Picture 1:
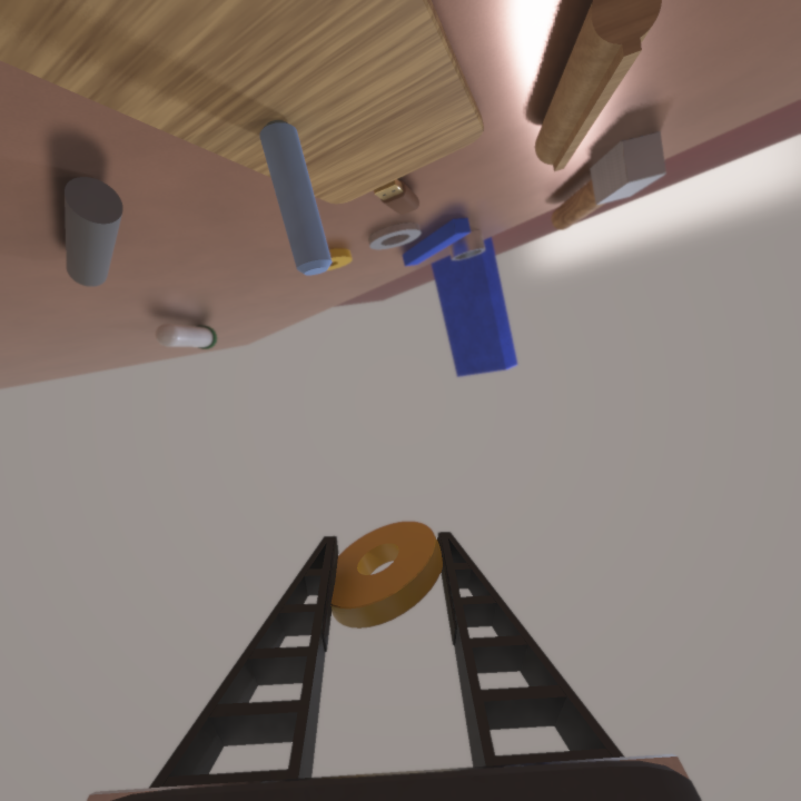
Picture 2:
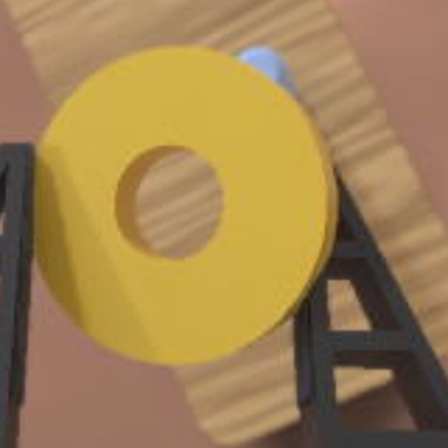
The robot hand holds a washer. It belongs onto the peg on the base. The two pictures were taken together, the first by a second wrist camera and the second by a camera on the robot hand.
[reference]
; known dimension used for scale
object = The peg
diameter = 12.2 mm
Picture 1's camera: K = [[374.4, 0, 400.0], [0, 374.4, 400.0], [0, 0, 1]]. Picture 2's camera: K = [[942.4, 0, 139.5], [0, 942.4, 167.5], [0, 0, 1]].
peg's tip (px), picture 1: (316, 271)
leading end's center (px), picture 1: (378, 558)
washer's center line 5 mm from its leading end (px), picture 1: (384, 572)
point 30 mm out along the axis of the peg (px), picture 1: (339, 357)
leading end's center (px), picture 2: (186, 205)
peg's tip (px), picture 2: (257, 73)
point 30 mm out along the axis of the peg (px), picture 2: (240, 49)
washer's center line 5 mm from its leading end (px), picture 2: (172, 203)
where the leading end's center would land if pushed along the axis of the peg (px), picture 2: (262, 211)
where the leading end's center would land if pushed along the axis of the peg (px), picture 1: (291, 249)

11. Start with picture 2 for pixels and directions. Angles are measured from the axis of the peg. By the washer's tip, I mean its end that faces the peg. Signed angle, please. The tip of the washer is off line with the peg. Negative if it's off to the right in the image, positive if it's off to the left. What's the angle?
-9°

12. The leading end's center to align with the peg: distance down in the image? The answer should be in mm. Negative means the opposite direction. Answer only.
-30

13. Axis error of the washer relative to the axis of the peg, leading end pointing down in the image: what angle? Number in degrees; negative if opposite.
2

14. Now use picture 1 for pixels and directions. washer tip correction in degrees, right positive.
9

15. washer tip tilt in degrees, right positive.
-9

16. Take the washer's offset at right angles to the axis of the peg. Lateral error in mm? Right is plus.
-5 mm

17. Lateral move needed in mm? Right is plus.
5 mm
